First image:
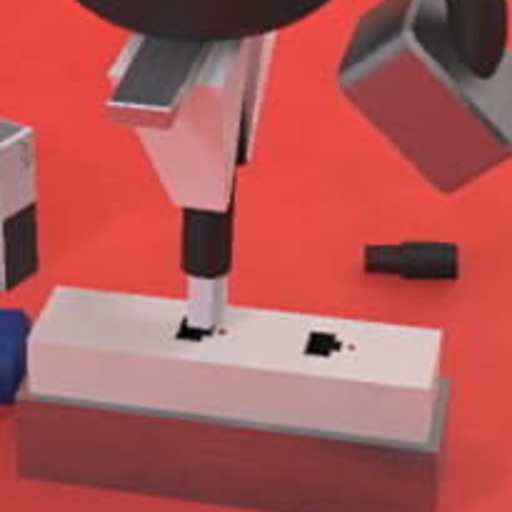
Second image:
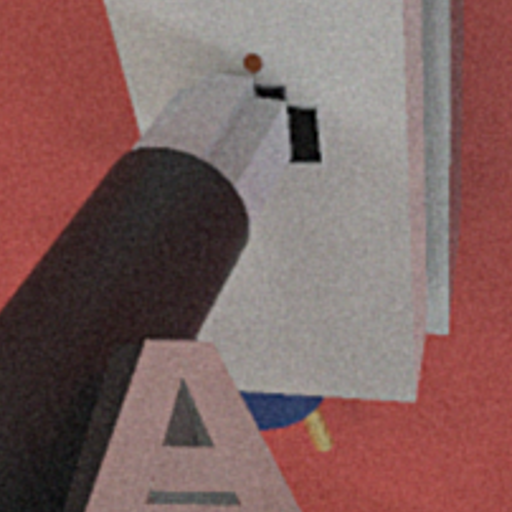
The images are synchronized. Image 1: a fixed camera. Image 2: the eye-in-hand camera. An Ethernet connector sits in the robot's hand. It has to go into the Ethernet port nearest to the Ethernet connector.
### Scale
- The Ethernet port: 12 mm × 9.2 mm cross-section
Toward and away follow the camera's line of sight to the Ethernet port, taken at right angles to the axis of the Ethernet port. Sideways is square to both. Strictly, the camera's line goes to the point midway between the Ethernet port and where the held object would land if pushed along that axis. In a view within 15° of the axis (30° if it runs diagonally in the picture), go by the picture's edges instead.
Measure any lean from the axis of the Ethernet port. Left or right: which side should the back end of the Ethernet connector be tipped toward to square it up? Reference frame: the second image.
Right

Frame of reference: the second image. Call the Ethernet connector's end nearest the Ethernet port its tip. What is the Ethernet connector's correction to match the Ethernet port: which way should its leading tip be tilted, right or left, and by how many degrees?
Left, 6 degrees

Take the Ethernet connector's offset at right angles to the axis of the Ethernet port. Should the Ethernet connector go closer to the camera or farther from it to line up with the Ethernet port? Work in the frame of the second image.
Farther

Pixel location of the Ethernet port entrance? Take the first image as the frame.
(192, 329)

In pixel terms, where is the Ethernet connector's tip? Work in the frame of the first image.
(204, 319)

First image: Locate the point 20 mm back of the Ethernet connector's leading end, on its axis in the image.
(206, 252)

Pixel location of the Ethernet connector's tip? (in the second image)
(236, 121)

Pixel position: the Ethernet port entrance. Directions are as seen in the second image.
(265, 134)

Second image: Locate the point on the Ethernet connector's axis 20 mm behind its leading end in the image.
(159, 239)

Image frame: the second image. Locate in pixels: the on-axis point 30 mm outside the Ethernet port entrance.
(190, 328)

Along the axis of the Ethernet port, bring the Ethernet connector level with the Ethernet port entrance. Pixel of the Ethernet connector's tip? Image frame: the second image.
(240, 111)

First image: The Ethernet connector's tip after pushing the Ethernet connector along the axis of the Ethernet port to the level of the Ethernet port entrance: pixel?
(204, 326)

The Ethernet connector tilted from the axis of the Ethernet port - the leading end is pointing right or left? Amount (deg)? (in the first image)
2° left

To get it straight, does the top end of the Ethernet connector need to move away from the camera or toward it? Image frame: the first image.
Toward

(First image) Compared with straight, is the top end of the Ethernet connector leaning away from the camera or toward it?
Away
